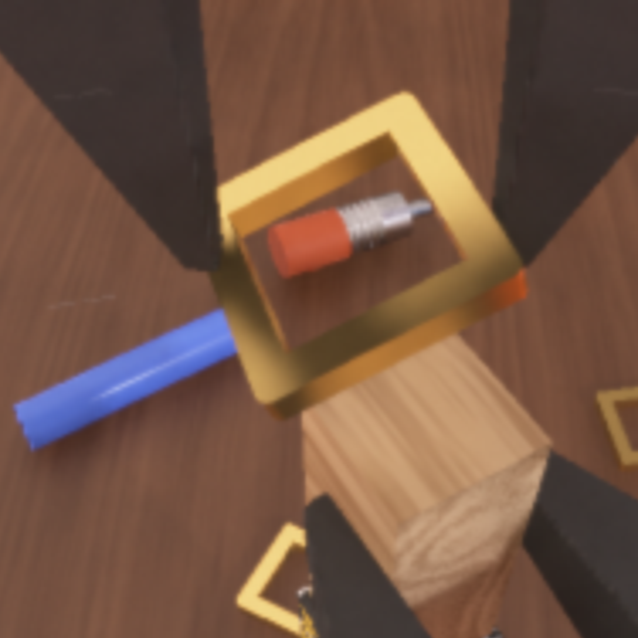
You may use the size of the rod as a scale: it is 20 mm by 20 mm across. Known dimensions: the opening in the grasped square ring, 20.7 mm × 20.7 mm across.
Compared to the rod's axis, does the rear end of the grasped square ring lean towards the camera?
yes
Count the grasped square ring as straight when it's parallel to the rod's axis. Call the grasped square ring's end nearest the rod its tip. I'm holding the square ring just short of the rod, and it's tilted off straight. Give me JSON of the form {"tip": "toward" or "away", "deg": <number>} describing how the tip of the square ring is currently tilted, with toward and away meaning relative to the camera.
{"tip": "away", "deg": 14}
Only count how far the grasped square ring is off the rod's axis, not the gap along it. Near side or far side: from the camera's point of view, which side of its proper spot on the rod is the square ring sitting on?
Far side
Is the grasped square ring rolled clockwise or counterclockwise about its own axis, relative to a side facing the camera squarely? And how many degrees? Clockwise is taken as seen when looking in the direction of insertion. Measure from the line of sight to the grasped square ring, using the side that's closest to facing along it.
0°
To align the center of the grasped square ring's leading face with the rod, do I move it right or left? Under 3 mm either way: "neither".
right
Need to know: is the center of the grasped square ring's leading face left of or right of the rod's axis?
left
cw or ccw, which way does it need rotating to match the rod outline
ccw
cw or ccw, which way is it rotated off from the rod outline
cw
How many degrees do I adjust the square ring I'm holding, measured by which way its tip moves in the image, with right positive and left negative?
-17°
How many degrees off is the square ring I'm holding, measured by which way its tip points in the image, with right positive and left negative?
17°
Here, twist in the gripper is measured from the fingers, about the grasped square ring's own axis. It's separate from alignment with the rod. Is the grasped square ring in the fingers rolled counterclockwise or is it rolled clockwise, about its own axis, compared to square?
counterclockwise
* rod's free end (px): (425, 416)
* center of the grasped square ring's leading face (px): (352, 258)
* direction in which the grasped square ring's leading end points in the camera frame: [0.29, 0.45, 0.85]
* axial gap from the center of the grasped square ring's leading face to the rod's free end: 11.2 mm
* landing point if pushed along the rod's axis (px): (351, 327)
